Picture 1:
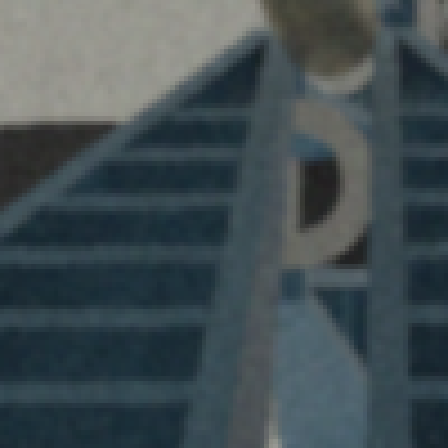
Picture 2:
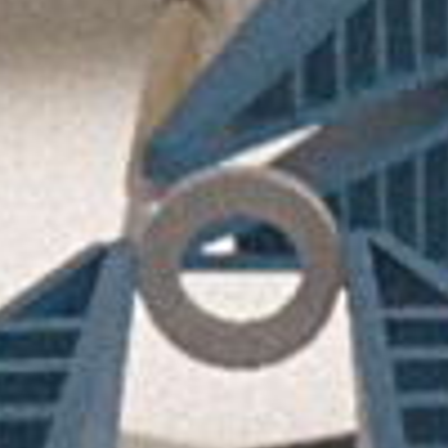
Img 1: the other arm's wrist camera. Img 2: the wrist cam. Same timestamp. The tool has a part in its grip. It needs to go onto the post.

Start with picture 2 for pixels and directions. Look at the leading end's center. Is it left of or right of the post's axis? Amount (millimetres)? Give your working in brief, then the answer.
Leading end at (240, 260), post at (151, 238)
Gap along the axis ≈ 30.0 mm
Pushed straight on, it lands at (240, 176)
Its miss has a component of 84.6 px right
Scale that way ≈ 9.42 px/mm
Offset = 84.6 / 9.42 = 9.0 mm
So: right, 9.0 mm

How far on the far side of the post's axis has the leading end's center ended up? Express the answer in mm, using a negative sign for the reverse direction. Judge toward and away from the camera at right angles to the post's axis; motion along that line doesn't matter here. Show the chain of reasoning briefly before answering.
Leading end at (240, 260), post at (151, 238)
Gap along the axis ≈ 30.0 mm
Pushed straight on, it lands at (240, 176)
Its miss has a component of 68.0 px towards the camera
Scale that way ≈ 9.05 px/mm
Offset = 68.0 / 9.05 = 7.5 mm
So: -7.5
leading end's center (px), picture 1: (291, 181)
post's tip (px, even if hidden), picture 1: (339, 59)
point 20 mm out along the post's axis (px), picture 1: (347, 82)
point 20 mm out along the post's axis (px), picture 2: (142, 297)
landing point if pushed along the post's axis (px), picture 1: (271, 162)

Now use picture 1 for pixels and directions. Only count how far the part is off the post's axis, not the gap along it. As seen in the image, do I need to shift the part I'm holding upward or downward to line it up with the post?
upward

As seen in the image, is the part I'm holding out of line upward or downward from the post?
downward
